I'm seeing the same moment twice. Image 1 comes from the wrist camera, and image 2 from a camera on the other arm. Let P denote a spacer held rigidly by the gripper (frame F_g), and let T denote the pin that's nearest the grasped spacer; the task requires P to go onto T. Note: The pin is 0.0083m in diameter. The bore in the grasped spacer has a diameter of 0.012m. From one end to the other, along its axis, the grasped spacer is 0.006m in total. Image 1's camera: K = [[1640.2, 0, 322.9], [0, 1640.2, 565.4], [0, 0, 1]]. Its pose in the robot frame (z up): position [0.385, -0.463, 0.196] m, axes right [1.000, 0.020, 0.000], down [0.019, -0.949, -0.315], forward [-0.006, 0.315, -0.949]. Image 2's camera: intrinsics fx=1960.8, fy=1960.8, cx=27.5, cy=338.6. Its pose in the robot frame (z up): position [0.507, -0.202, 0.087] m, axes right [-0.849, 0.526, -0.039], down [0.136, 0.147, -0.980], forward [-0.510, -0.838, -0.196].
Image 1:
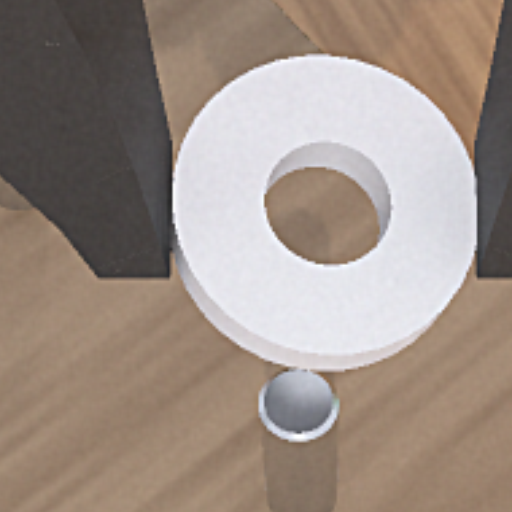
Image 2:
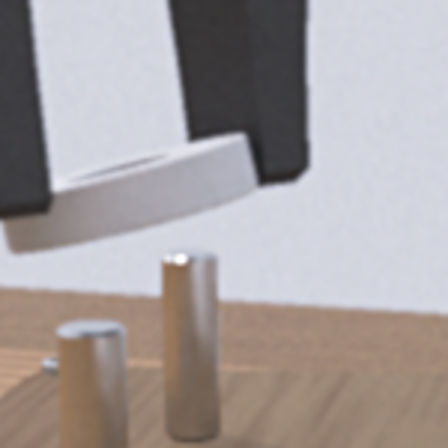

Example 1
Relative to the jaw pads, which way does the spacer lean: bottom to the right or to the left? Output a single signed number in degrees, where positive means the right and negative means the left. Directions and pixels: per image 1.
-9
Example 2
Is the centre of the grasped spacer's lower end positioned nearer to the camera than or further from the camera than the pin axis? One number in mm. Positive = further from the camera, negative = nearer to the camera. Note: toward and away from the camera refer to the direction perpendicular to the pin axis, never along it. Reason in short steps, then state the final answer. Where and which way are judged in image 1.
Image 1: bottom at (318, 225), pin at (298, 401)
Image 2: bottom at (132, 220), pin at (90, 326)
Let g be the gap along the axis, d the offset away from image 1's camera, and s the offset to the right in image 1
s ≈ 2.3 mm
In image 1 it looks 16.7 mm out along the axis: 0.41 g + 0.91 d - 0.02 s = 16.7
In image 2 it looks 11.7 mm out along the axis: 0.98 g - 0.16 d - 0.11 s = 11.7
Solving: g = 14.2 mm, d = 12.0 mm
Answer: +12.0
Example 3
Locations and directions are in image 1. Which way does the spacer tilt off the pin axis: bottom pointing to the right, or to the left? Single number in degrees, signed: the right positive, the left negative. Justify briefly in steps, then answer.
Bottom at (318, 225)
10 mm back along its center line: (334, 188)
If it were straight, that would be at (318, 169)
The difference has a component of 16.0 px to the right
At about 11.04 px/mm, that's 16.0 / 11.04 = 1.4 mm
Its top leans asin(1.4 / 10) = 8° that way, so its bottom points to the left
Answer: -8
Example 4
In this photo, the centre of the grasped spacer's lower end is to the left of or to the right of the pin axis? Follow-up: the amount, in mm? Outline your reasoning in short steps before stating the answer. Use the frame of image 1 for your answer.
Bottom at (318, 225), pin at (298, 401)
Gap along the axis ≈ 14.1 mm
Pushed straight on, it lands at (318, 294)
Its miss has a component of 22.4 px to the right
Scale that way ≈ 9.67 px/mm
Offset = 22.4 / 9.67 = 2.3 mm
Answer: Right, 2.3 mm
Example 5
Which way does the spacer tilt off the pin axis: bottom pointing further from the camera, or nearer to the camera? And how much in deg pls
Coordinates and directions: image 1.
Further, 10°
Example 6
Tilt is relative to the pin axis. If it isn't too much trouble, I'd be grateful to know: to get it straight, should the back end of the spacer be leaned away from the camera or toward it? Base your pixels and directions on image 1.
Away
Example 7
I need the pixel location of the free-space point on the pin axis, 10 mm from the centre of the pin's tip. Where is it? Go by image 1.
(297, 358)
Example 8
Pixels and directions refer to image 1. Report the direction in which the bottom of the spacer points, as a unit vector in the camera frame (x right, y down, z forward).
[-0.15, 0.14, 0.98]
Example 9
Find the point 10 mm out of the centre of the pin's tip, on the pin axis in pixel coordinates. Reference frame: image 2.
(87, 243)
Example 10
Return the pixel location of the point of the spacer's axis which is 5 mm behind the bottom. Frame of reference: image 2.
(121, 177)
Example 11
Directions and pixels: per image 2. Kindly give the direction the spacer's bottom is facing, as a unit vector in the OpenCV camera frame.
[0.26, 0.96, 0.12]
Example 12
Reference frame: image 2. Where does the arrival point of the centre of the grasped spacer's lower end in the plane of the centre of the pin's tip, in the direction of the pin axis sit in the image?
(136, 343)
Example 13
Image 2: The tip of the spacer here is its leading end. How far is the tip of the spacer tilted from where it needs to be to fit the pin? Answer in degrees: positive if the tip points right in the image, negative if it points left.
+13°
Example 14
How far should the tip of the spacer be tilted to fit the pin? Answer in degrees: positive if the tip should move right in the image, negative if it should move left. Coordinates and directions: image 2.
-13°
